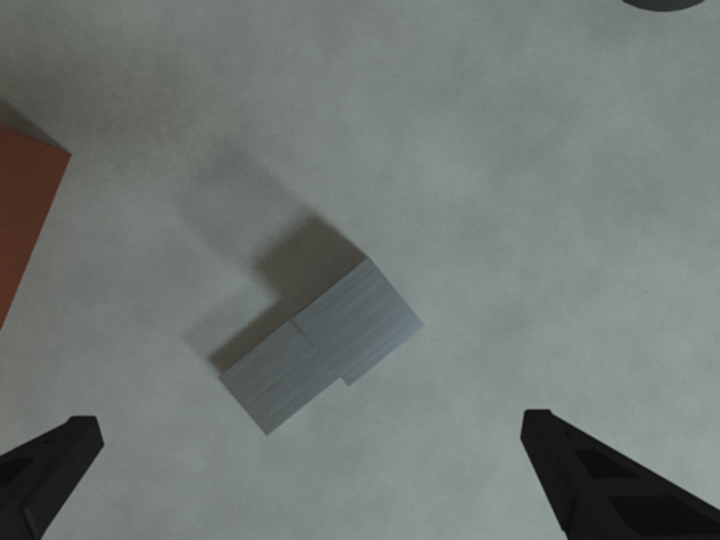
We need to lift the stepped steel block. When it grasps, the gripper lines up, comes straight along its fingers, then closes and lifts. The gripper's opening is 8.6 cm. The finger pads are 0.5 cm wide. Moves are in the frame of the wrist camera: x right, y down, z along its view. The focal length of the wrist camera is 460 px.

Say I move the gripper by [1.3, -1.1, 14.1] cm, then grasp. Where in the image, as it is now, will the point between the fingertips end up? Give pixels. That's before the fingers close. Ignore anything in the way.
[367, 311]

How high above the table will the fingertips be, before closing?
1.4 cm

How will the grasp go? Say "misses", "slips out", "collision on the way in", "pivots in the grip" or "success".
success

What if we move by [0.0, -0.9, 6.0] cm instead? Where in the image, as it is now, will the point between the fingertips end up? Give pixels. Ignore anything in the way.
[330, 339]

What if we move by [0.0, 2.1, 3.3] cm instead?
[324, 460]

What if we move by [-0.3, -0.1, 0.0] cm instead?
[296, 423]

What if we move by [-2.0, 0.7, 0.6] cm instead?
[221, 447]

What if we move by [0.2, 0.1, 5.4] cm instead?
[336, 371]

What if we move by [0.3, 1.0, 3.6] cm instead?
[334, 419]

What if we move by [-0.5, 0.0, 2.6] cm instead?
[304, 392]
